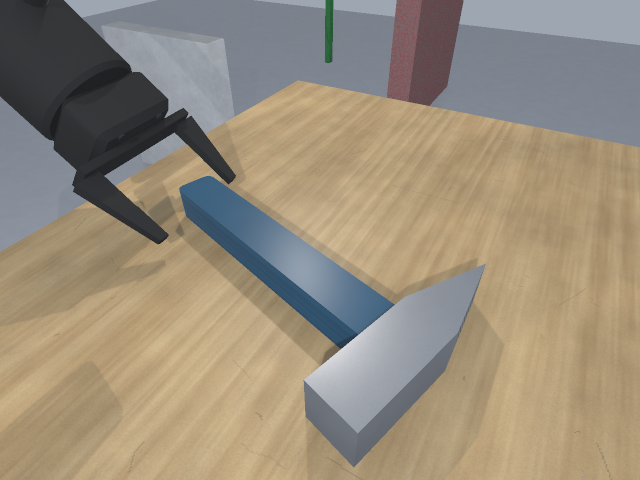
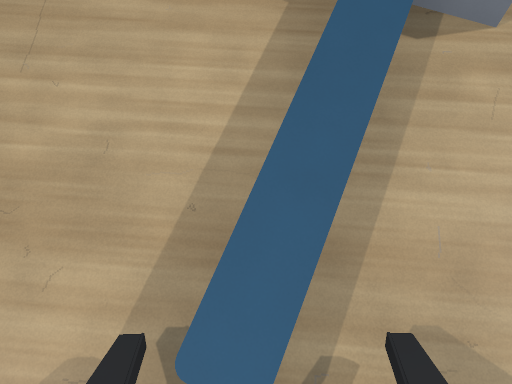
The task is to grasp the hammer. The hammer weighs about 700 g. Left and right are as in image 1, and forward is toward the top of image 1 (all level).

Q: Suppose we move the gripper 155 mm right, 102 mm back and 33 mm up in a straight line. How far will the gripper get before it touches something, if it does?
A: All the way
